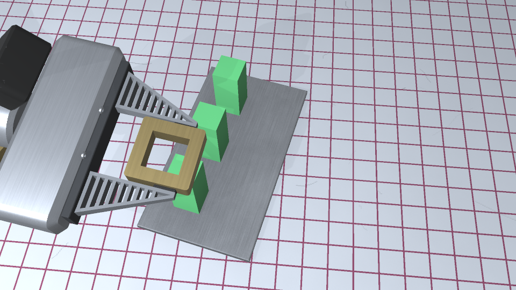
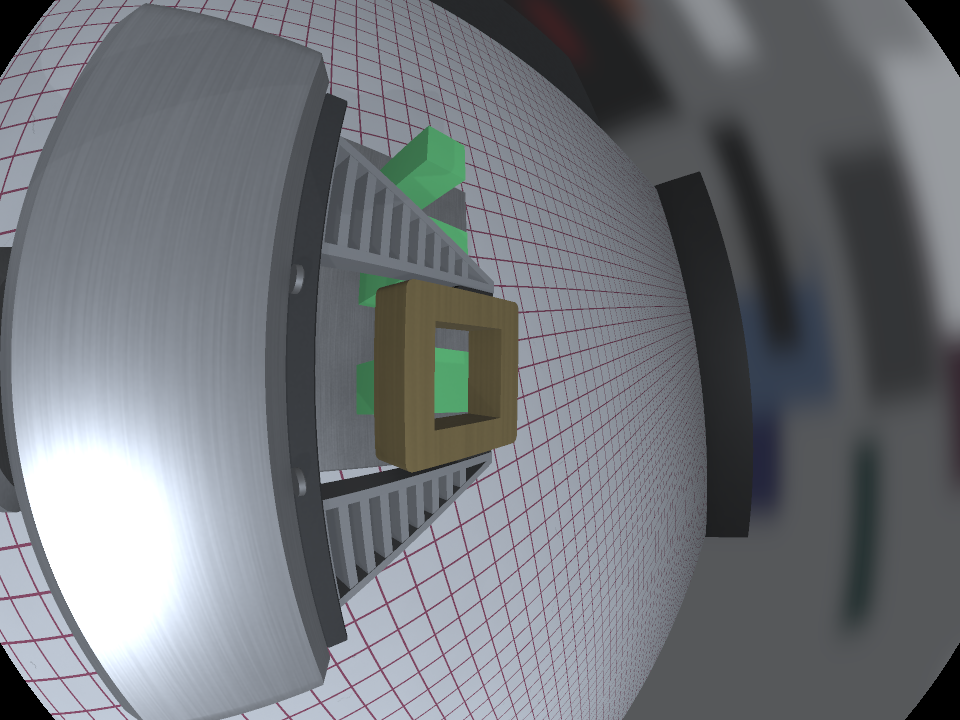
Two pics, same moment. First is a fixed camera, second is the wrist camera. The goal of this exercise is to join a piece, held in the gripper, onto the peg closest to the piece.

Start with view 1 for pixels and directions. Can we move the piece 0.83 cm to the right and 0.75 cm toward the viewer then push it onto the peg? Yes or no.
No. Swing the piece's back end 9° away from the viewer, pivoting on its leading end. Roll it 4° clockwise, as seen from its back end. Then make that move, and push it straight on.
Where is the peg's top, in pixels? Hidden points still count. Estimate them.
(183, 169)
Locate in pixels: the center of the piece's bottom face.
(168, 158)
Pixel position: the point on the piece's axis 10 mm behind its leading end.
(166, 153)
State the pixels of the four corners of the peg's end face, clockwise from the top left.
(175, 153), (202, 161), (192, 186), (164, 178)
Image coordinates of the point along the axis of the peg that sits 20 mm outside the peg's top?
(180, 155)
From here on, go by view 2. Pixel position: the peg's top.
(449, 380)
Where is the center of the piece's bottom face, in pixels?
(438, 373)
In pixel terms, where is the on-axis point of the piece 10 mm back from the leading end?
(463, 374)
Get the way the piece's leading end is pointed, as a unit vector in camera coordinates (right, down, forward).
[-0.77, -0.01, 0.64]
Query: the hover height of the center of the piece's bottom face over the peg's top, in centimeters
0.77 cm
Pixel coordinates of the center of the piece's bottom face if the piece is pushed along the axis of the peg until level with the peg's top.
(422, 375)
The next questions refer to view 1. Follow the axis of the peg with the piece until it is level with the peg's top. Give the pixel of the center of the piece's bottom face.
(169, 164)
